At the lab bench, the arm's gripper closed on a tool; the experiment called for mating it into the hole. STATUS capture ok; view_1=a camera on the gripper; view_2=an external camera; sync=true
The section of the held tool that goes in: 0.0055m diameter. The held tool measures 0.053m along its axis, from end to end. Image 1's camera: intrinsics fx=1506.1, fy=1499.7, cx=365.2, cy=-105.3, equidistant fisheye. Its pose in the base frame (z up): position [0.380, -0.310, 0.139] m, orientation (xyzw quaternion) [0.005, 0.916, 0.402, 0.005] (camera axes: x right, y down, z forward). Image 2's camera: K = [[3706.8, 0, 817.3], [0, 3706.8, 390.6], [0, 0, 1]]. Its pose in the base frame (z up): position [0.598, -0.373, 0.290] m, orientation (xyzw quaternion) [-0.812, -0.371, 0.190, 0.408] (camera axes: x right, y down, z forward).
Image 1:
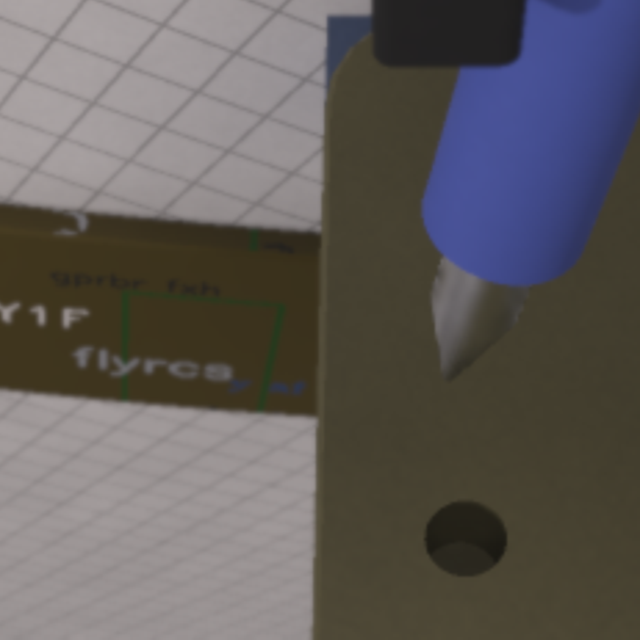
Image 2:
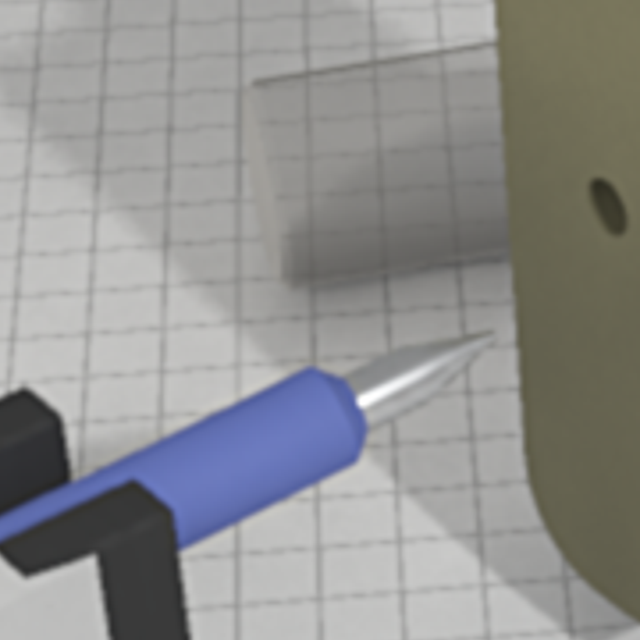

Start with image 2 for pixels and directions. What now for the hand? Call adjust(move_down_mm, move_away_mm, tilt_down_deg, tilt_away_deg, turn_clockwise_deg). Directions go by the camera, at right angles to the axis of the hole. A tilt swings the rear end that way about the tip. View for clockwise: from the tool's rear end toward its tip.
adjust(-6.0, -3.0, -1, -14, 0)
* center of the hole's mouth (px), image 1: (465, 538)
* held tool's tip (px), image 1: (448, 376)
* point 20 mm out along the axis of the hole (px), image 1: (481, 435)
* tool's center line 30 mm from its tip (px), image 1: (565, 44)
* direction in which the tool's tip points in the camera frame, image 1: [-0.16, 0.78, 0.61]
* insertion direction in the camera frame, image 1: [0.01, 0.68, 0.74]
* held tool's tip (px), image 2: (495, 334)
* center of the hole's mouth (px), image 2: (607, 207)
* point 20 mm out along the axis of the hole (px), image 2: (427, 291)
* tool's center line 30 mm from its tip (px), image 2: (192, 484)
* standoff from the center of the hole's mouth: 14.2 mm
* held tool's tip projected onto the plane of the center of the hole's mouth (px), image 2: (621, 274)
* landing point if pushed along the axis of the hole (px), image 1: (441, 455)
